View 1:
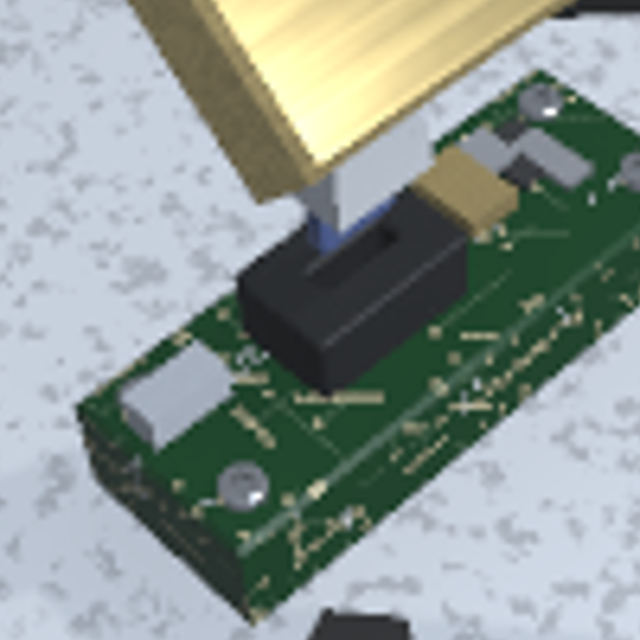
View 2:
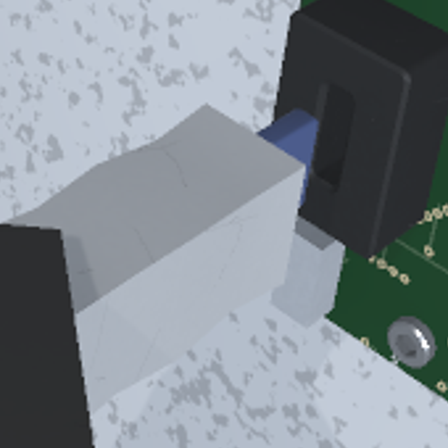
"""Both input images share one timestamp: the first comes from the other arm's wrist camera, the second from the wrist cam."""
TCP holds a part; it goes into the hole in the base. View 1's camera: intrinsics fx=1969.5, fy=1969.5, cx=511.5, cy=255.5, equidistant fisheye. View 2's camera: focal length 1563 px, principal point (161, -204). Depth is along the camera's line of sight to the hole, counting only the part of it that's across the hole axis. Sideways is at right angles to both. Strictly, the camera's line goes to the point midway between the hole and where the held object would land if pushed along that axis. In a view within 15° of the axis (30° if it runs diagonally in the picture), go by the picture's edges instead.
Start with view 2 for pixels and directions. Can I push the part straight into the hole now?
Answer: Yes. It's lined up and straight, so guide it straight in.
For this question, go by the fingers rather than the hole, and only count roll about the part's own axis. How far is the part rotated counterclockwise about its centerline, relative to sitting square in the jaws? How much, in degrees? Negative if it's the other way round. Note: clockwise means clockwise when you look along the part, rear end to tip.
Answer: 0
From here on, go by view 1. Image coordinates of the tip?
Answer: (351, 223)
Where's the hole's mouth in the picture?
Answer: (351, 253)
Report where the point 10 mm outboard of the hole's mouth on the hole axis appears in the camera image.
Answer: (347, 189)
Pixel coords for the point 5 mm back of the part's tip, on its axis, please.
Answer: (348, 191)
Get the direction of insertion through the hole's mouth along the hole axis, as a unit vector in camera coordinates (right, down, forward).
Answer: [-0.01, 0.65, 0.76]
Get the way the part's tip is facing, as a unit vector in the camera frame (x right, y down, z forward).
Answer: [-0.01, 0.65, 0.76]
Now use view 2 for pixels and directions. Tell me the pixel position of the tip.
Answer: (300, 157)
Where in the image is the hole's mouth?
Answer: (329, 137)
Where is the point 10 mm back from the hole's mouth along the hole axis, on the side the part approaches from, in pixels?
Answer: (265, 178)
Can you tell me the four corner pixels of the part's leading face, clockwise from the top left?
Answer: (298, 107), (318, 120), (302, 205), (282, 192)
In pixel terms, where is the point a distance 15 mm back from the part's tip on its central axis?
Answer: (196, 223)
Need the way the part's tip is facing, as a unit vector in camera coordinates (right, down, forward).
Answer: [0.67, -0.23, 0.71]
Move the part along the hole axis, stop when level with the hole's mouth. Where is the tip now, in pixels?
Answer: (331, 137)
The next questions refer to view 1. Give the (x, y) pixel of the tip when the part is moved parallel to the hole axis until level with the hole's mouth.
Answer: (353, 254)
